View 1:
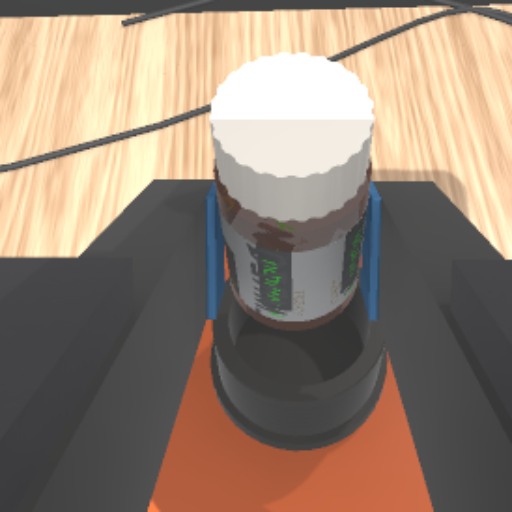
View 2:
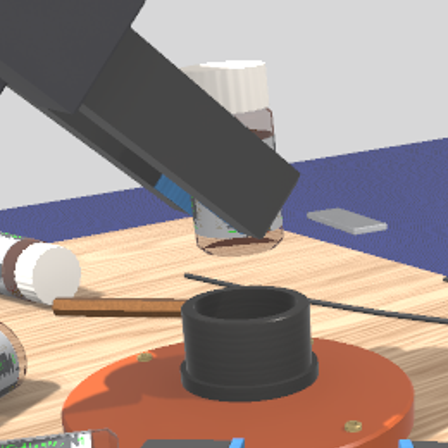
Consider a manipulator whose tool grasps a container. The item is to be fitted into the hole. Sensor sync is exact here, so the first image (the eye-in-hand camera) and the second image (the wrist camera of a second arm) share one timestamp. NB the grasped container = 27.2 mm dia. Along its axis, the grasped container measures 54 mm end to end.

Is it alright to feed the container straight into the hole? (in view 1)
Not yet. Tilt the container's upper end 2° away from the camera, pivoting on its leading end. Then push it straight in.
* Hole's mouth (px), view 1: [299, 317]
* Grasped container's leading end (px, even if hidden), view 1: [294, 275]
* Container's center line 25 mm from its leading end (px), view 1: [293, 211]
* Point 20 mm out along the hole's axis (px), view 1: [301, 273]
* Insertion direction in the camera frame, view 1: [-0.02, 0.63, 0.77]
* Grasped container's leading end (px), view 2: [241, 246]
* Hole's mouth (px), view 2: [245, 303]
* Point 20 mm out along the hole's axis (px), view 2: [241, 241]
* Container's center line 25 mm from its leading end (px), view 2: [232, 165]
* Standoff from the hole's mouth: 18.0 mm
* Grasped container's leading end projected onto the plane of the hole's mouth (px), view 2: [244, 301]
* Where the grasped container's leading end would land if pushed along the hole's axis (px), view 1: [293, 315]
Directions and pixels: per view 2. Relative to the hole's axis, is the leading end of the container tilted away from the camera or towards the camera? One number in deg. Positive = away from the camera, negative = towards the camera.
1
